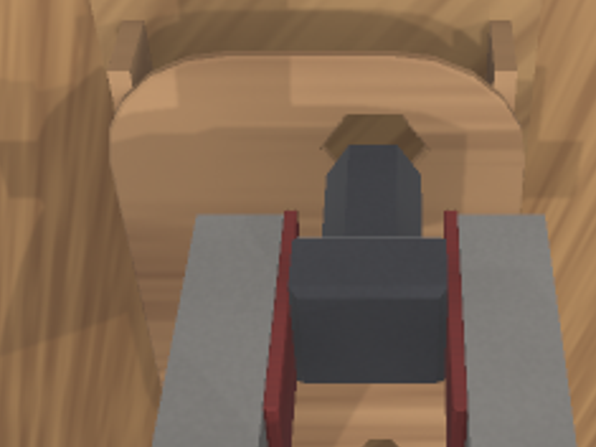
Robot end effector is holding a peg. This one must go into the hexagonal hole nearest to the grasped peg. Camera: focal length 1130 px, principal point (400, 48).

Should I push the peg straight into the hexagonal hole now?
Yes. It's lined up and straight, so push it straight in.
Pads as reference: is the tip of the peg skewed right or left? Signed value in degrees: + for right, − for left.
0
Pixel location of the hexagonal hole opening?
(374, 150)
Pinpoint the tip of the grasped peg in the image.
(373, 173)
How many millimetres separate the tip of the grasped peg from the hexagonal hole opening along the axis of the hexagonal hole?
4.4 mm
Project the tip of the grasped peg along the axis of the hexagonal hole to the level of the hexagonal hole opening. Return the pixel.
(374, 150)
